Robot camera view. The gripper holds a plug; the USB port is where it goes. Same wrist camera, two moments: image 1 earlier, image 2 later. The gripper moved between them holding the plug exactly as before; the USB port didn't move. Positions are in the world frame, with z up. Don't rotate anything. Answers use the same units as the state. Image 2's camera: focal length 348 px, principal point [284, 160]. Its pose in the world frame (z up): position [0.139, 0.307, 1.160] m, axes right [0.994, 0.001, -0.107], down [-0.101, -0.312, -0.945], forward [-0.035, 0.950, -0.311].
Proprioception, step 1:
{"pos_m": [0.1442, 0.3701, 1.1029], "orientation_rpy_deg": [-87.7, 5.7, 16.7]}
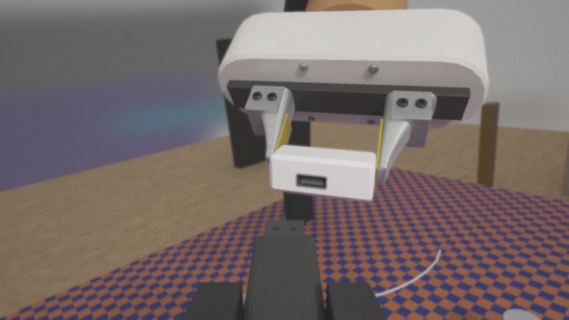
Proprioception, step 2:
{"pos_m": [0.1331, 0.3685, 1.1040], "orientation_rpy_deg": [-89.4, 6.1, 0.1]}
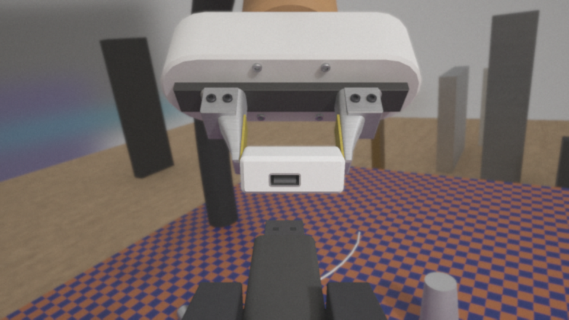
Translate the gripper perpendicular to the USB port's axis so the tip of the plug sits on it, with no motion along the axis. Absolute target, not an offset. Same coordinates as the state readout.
[0.1332, 0.3685, 1.1039]
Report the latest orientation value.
[-89.4, 6.1, 0.1]
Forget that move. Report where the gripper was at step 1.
[0.1442, 0.3701, 1.1029]
